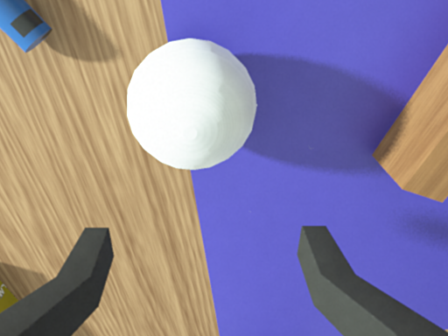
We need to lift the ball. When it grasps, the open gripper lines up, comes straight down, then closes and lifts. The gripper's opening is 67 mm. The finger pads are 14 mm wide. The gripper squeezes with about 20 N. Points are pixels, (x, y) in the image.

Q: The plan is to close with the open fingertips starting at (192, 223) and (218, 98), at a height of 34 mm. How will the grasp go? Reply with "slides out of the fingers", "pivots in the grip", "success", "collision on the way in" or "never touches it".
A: collision on the way in
